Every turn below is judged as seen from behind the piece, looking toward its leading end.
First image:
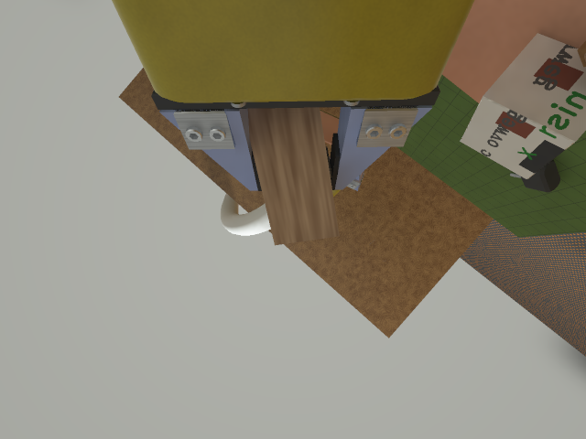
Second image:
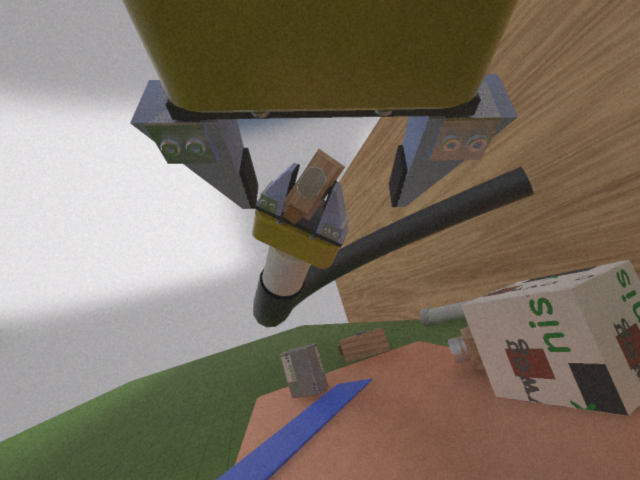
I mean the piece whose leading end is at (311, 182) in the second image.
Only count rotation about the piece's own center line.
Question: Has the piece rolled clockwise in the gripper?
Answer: No
